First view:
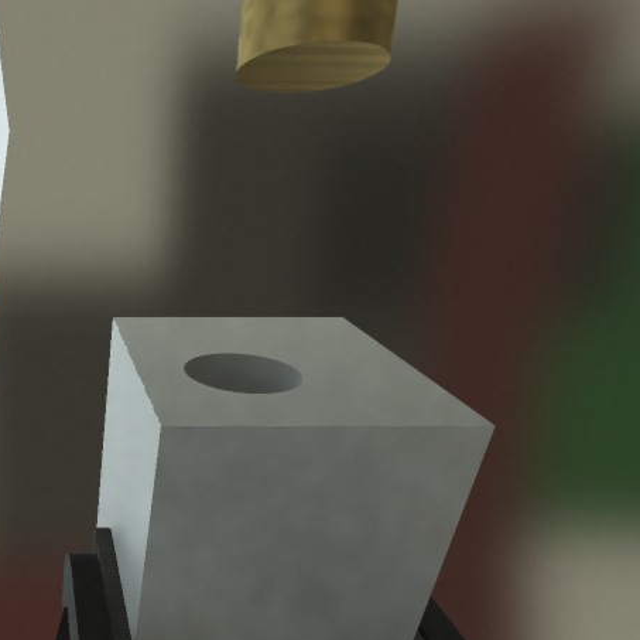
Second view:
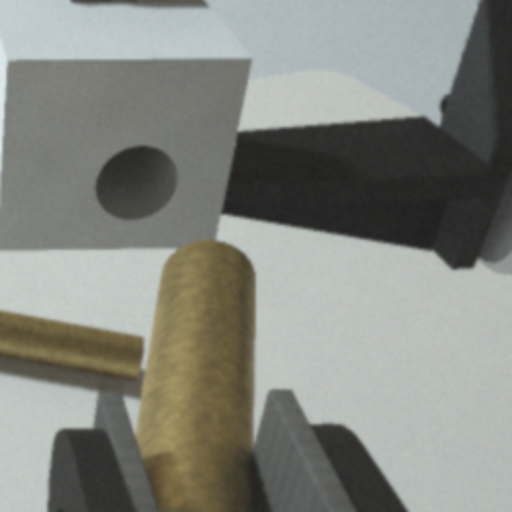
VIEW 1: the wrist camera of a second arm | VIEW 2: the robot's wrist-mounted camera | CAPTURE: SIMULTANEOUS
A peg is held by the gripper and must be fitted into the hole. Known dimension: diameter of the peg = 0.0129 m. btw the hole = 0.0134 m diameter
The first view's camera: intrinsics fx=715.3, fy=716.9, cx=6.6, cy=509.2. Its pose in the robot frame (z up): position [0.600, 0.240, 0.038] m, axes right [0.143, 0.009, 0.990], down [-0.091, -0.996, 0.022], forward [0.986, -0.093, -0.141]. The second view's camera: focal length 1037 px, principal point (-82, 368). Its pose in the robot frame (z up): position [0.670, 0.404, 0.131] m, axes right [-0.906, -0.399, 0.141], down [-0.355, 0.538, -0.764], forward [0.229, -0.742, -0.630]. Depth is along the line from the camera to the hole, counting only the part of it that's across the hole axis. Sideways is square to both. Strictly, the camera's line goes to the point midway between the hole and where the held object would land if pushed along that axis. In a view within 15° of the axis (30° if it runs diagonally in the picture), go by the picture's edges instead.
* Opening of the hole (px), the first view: (242, 372)
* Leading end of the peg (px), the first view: (310, 69)
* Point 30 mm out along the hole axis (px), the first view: (296, 68)
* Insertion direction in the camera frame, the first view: [0.00, 0.86, 0.52]
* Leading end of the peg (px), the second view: (207, 280)
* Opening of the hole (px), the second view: (136, 183)
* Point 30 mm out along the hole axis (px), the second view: (181, 281)
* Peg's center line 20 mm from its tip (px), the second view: (200, 361)
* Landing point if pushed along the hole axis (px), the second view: (159, 183)
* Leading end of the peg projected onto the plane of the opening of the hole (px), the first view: (251, 384)

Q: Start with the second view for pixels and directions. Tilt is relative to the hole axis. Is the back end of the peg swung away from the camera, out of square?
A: No

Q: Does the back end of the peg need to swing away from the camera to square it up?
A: Yes

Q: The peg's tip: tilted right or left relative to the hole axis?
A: Right

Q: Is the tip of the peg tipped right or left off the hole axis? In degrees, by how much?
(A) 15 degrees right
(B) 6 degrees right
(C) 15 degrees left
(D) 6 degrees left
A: A

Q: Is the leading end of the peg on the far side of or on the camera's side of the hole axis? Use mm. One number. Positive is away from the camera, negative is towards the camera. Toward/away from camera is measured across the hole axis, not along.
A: +1.9

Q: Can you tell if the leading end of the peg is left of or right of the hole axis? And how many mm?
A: 3.3 mm right

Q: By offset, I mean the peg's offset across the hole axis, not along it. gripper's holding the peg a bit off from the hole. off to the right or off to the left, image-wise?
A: to the right
